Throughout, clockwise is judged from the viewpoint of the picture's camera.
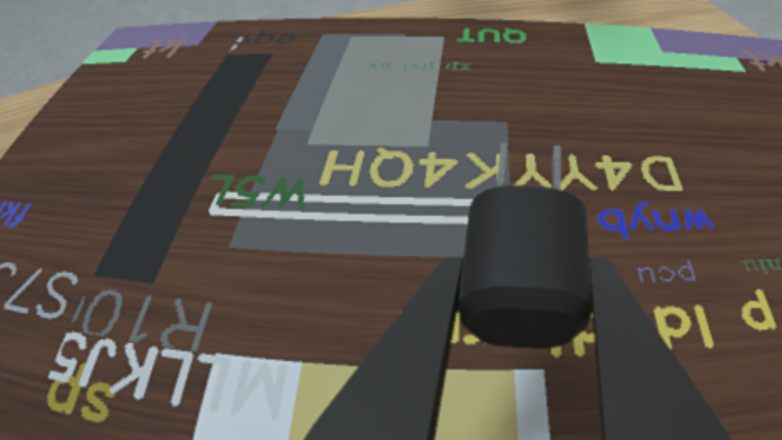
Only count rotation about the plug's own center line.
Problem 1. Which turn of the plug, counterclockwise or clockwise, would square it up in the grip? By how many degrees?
5 degrees counterclockwise
